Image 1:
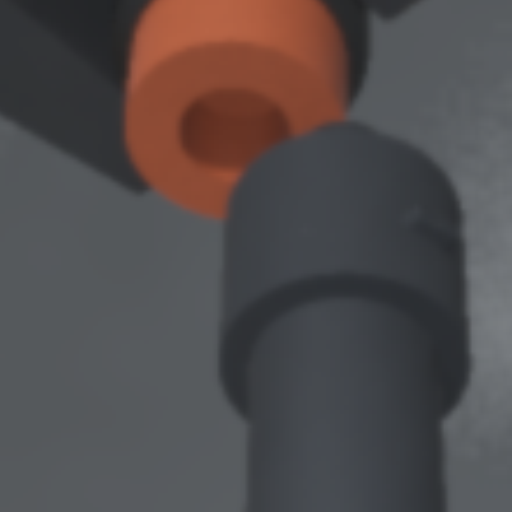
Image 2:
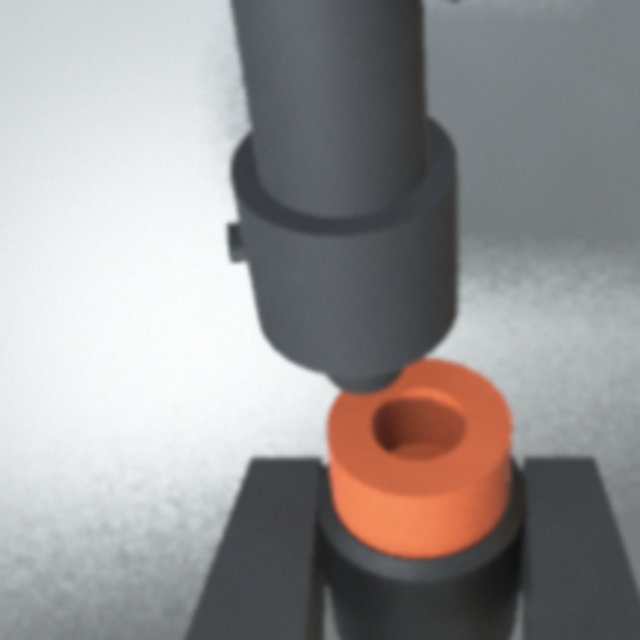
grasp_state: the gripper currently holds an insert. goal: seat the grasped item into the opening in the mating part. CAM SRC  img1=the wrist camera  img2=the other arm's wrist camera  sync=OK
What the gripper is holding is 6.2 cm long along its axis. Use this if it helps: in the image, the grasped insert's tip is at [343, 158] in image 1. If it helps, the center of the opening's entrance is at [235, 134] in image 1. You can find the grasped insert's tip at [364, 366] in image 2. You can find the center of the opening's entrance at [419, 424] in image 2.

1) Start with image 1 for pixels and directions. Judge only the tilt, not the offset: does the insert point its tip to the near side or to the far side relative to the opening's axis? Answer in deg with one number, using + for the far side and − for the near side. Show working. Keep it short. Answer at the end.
Tip at [343, 158]
20 mm back along its center line: [345, 383]
If it were straight, that would be at [339, 383]
The difference has a component of 0.2 px to the near side
At about 12.19 px/mm, that's 0.2 / 12.19 = 0.0 mm
Its back end leans asin(0.0 / 20) = 0° that way
Final answer: 0
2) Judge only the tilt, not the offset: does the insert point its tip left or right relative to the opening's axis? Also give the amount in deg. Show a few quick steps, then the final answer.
Tip at [343, 158]
20 mm back along its center line: [345, 383]
If it were straight, that would be at [339, 383]
The difference has a component of 5.2 px right
At about 17.13 px/mm, that's 5.2 / 17.13 = 0.3 mm
Its back end leans asin(0.3 / 20) = 1° that way, so its tip points left
Final answer: Left, 1 degree
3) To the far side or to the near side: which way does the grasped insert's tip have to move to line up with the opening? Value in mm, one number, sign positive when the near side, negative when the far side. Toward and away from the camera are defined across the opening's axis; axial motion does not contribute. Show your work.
Image 1: tip at [343, 158], opening at [235, 134]
Image 2: tip at [364, 366], opening at [419, 424]
Let g be the gap along the axis, d the offset away from image 1's camera, and s the offset to the right in image 1
s ≈ 7.0 mm
In image 1 it looks 0.9 mm out along the axis: 0.62 g + 0.78 d - 0.03 s = 0.9
In image 2 it looks -4.1 mm across the axis (right is positive): 0.72 d - 0.7 s = -4.1
Solving: g = 0.4 mm, d = 1.1 mm
Final answer: +1.1
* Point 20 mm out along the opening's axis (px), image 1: [221, 358]
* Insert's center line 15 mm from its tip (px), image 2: [348, 210]
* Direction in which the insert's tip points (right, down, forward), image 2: [0.02, 0.59, 0.81]
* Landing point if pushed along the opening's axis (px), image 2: [364, 371]
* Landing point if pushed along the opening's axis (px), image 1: [343, 153]
